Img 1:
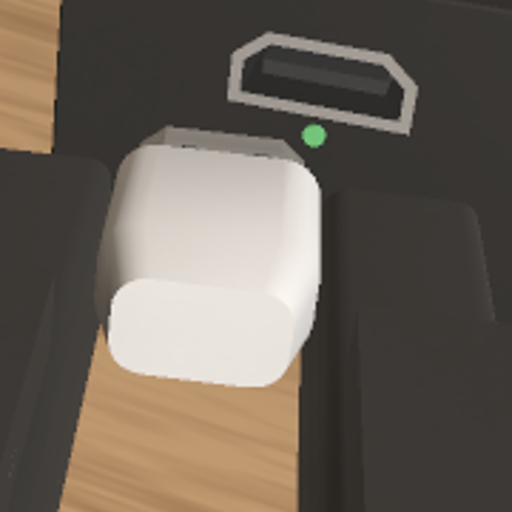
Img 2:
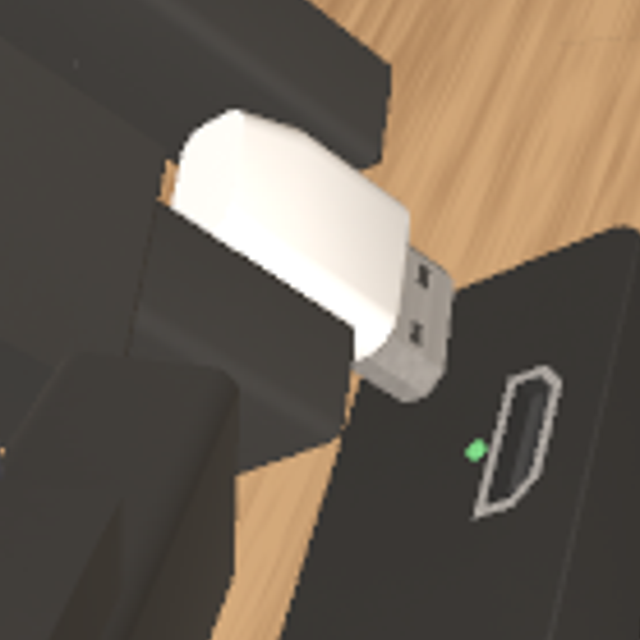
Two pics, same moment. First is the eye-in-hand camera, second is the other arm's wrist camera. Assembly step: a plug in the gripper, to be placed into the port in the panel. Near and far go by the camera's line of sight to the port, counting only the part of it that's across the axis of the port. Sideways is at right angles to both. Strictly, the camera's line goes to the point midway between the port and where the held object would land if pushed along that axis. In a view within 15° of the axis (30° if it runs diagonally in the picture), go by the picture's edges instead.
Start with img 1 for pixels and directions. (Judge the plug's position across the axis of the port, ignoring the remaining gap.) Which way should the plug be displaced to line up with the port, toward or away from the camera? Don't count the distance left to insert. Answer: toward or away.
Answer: toward

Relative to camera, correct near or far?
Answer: Near

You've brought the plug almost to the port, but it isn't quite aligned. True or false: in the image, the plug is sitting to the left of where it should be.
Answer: True

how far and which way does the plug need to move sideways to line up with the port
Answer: 4.8 mm right

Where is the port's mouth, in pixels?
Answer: (322, 80)

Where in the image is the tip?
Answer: (221, 155)

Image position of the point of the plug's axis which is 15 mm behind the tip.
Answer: (211, 240)

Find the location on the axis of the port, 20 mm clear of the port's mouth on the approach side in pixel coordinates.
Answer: (276, 177)

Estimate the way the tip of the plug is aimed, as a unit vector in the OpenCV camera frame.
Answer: [0.11, -0.50, 0.86]

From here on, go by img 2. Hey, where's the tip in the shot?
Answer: (432, 333)

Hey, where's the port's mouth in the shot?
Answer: (521, 437)

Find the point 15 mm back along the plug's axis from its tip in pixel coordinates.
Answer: (319, 256)

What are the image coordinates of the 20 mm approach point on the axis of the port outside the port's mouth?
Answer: (379, 307)

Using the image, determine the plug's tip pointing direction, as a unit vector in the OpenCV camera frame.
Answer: [0.66, 0.39, 0.64]

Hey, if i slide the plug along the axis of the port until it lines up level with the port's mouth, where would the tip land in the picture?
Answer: (501, 396)

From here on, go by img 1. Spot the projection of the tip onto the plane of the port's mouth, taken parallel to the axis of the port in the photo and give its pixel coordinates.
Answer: (247, 108)

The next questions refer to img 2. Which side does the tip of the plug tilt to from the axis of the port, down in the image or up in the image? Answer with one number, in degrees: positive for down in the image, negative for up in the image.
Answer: -7

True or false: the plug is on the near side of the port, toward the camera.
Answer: False

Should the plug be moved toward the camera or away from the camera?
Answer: toward the camera
